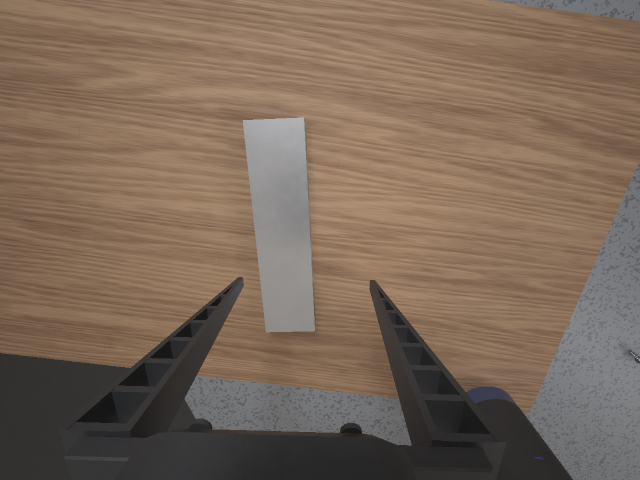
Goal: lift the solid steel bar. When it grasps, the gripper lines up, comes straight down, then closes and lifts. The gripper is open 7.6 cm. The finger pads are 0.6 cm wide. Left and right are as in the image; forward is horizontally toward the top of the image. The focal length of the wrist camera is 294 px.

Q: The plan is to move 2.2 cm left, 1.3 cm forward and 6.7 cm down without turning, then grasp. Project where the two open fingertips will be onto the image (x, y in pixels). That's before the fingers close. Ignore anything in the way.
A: [236, 231] and [330, 232]

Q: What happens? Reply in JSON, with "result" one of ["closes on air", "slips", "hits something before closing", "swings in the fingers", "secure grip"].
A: {"result": "secure grip"}

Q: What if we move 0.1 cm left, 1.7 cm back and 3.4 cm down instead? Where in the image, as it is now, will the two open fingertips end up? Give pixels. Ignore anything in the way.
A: [256, 282] and [359, 285]

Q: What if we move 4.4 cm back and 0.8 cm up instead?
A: [245, 351] and [367, 354]

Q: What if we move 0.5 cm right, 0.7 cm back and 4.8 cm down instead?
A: [267, 263] and [366, 265]

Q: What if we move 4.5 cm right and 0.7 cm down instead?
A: [318, 277] and [440, 280]

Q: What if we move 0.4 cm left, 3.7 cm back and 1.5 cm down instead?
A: [248, 321] and [358, 323]

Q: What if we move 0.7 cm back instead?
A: [244, 292] and [368, 295]

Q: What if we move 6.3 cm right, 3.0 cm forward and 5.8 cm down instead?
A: [344, 213] and [444, 215]

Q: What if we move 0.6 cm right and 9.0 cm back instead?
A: [262, 399] and [371, 402]
